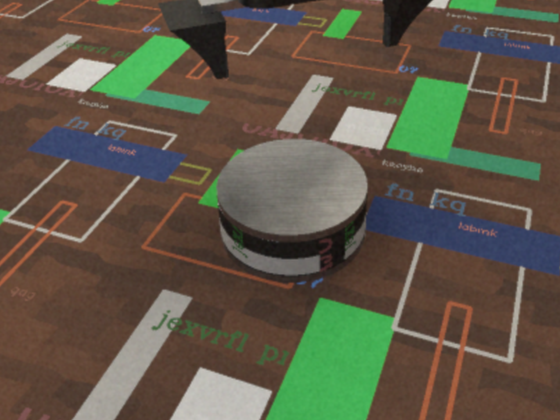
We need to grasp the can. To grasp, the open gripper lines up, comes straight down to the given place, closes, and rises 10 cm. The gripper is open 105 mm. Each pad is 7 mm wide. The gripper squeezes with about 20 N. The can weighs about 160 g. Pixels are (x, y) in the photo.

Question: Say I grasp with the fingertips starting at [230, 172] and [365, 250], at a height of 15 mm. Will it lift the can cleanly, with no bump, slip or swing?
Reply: Yes
